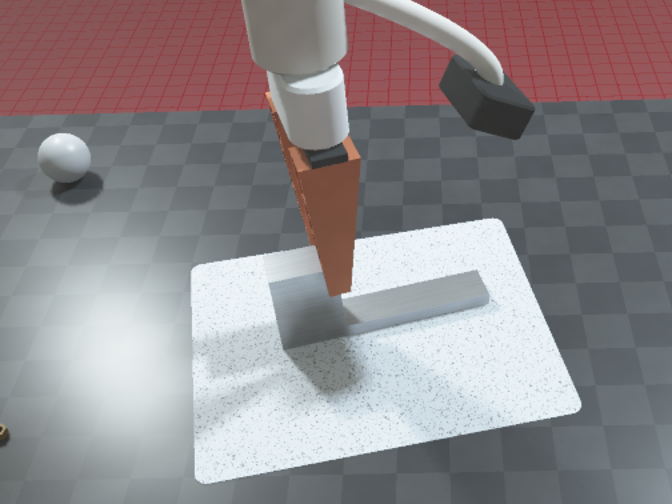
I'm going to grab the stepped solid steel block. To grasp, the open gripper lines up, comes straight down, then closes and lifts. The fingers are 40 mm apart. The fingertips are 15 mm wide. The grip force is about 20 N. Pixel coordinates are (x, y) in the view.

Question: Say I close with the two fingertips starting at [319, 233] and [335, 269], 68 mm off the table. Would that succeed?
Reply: No
